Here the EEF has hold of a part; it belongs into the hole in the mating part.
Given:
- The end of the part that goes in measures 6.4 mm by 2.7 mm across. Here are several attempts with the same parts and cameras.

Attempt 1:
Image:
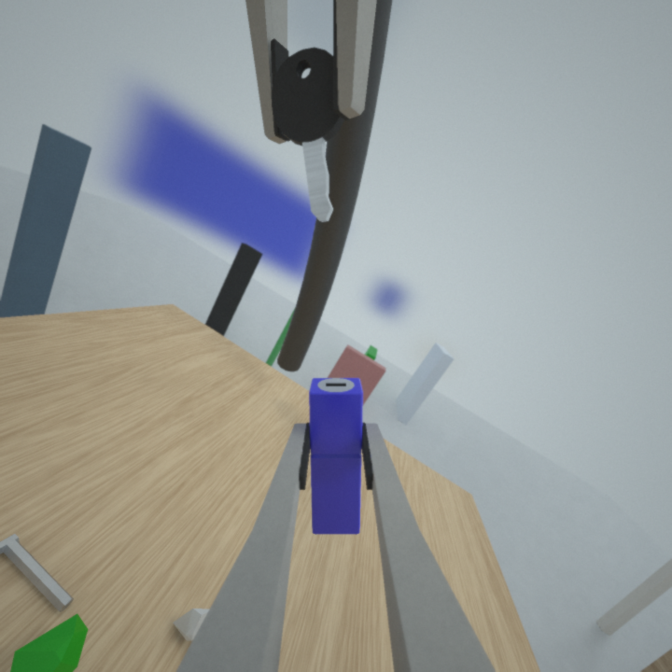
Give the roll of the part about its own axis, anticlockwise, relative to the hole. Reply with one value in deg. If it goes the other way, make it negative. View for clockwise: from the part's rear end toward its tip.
-16

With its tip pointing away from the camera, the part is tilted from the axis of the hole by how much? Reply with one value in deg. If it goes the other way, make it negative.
0

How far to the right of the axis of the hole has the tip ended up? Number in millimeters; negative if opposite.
-3.6

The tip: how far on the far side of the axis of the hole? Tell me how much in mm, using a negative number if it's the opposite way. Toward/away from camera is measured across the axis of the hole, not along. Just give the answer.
0.3

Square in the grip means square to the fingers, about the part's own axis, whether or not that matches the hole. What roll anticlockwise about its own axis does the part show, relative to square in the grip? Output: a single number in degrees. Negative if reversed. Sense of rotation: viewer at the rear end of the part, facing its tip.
20

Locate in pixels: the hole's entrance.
(335, 384)

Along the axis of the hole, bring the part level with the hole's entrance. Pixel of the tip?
(325, 384)

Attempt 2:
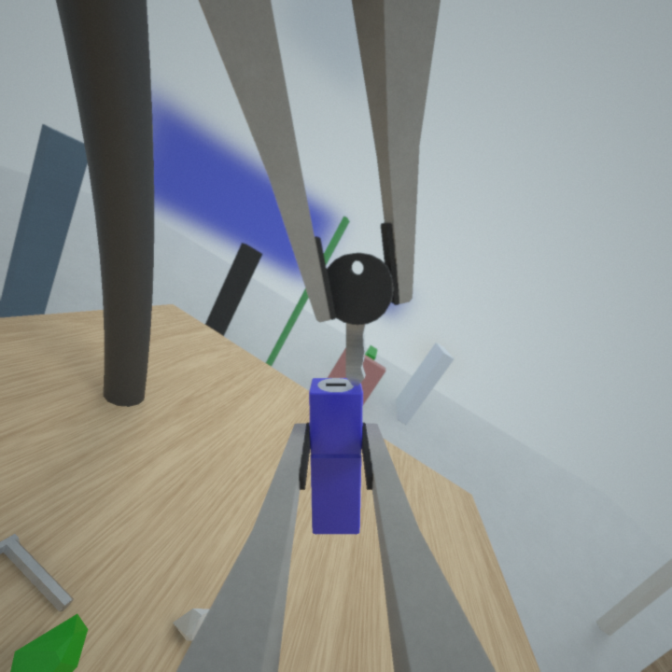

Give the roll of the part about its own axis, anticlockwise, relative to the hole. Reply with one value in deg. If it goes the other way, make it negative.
-15

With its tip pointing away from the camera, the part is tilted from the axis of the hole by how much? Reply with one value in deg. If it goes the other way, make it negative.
4

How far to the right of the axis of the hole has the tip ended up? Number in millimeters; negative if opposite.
6.8

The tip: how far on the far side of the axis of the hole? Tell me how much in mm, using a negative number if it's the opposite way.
-1.4

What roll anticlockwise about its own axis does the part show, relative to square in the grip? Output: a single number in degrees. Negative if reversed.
-24

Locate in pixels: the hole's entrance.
(335, 384)

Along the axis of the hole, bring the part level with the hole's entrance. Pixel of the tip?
(355, 386)

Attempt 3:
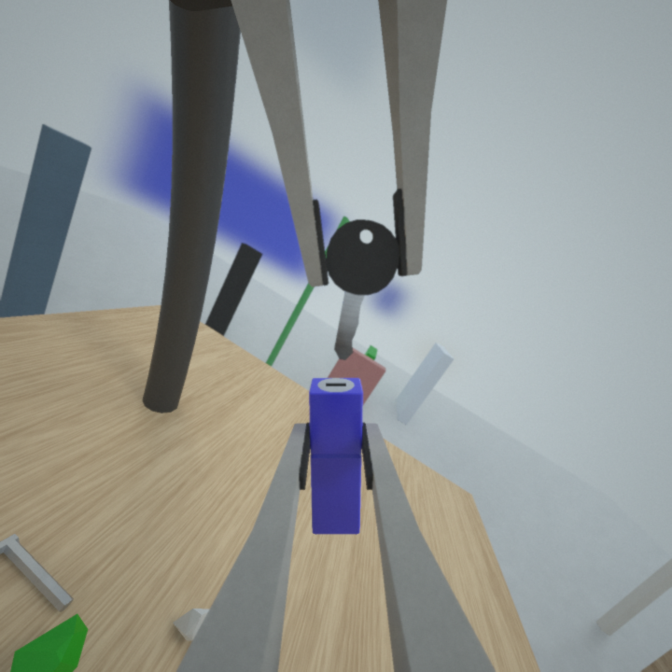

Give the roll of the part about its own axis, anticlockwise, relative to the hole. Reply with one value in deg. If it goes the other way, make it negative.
0

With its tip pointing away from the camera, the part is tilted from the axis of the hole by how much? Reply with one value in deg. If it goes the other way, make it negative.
1

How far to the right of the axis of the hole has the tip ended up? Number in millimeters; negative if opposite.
2.0

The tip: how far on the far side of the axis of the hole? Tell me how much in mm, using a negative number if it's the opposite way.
-3.0

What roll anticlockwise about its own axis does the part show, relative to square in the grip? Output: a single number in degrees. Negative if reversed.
0

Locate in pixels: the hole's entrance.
(335, 384)

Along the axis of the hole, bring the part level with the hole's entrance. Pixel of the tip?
(342, 388)

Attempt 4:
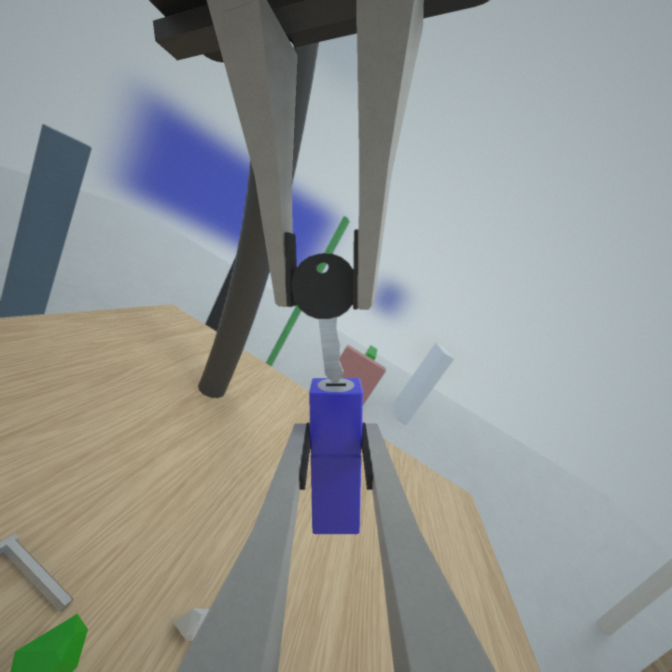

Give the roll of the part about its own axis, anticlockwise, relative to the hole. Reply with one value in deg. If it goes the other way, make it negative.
-2

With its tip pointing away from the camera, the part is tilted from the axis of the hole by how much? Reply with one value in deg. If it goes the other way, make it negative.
-11

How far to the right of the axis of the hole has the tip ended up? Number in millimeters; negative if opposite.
-0.1

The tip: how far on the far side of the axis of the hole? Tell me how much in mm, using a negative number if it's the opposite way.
-1.8

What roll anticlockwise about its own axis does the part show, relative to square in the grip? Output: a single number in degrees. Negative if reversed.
13

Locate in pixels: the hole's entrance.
(335, 384)

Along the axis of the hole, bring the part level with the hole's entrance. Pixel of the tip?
(335, 386)

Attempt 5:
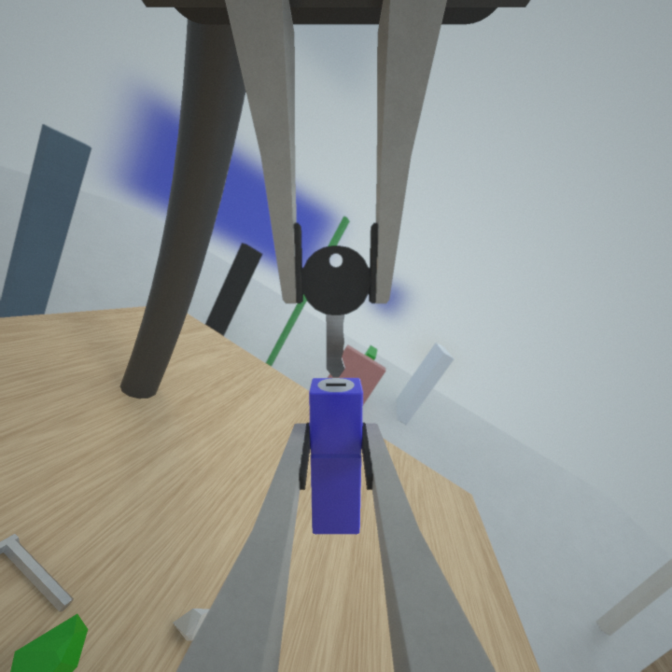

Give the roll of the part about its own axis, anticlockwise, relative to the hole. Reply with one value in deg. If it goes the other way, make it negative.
0

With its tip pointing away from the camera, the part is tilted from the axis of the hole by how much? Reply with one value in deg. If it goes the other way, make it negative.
0

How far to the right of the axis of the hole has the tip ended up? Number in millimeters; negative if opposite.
0.0

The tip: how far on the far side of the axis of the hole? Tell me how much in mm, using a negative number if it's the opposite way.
0.0

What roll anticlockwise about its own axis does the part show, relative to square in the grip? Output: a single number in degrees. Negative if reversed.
0

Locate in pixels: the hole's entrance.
(335, 384)

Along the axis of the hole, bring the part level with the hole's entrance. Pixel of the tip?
(336, 384)

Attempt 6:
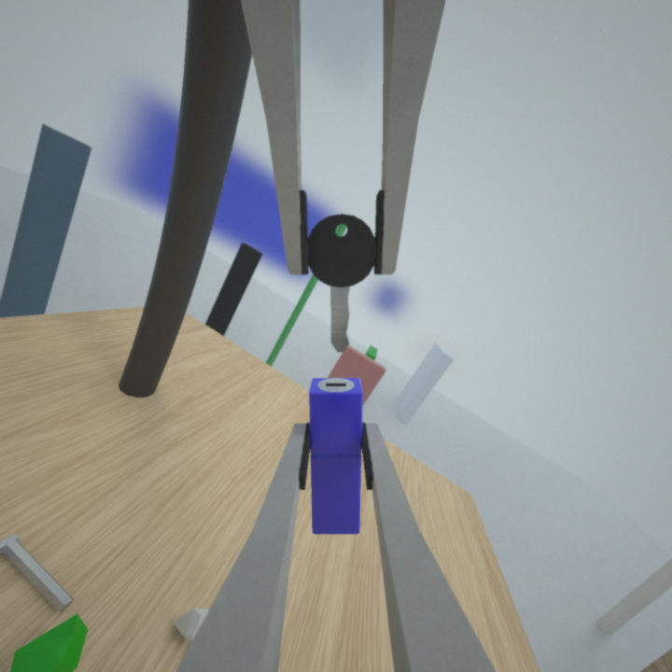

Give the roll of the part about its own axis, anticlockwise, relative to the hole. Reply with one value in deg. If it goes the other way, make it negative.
-9

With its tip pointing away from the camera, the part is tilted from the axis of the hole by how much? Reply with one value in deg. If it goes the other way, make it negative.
0

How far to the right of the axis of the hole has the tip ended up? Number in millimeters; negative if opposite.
1.7

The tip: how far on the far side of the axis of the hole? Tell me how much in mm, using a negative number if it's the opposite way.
0.0

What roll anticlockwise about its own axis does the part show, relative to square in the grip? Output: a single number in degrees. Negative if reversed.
-9

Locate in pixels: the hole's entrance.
(335, 384)

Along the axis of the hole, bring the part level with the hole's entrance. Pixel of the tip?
(340, 384)

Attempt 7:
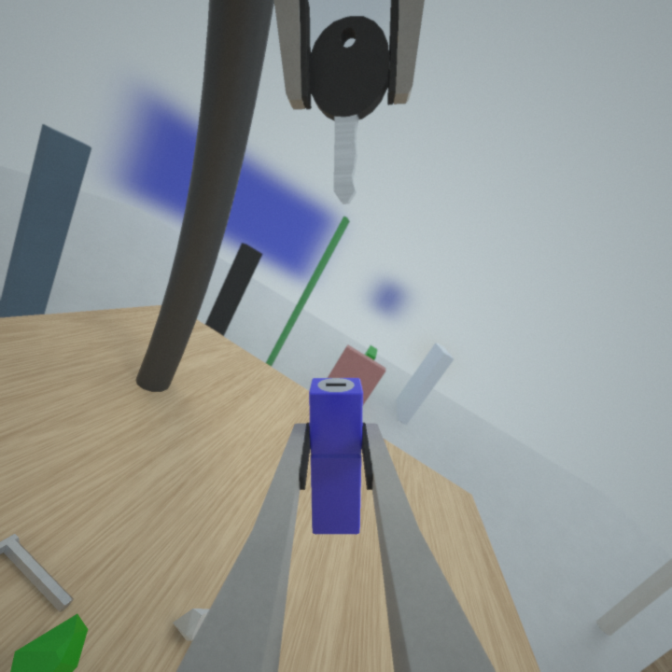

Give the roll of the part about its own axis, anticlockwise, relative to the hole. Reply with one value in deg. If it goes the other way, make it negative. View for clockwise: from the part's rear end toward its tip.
-14

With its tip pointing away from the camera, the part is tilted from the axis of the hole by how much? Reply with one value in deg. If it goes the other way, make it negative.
1

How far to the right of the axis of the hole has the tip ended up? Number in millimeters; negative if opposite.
2.7

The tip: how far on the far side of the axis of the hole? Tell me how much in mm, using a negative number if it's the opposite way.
-2.3

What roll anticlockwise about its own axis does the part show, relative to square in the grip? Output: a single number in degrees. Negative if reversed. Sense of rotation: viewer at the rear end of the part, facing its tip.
-9

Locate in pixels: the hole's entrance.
(335, 384)

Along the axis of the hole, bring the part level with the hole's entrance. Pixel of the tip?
(344, 387)

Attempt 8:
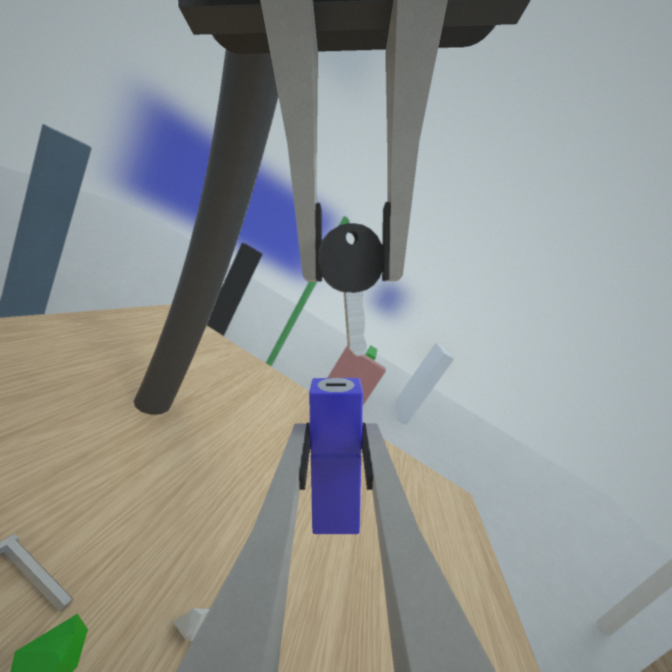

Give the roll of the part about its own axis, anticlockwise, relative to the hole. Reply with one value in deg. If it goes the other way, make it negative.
18

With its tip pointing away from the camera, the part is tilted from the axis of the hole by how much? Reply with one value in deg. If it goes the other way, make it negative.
-2

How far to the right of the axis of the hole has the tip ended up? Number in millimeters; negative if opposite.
7.5

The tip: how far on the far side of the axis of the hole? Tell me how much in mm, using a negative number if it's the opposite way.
2.4

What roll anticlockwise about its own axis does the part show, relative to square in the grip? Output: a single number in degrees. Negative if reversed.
19

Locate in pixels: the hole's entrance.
(335, 384)

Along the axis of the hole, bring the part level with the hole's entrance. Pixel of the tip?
(357, 382)
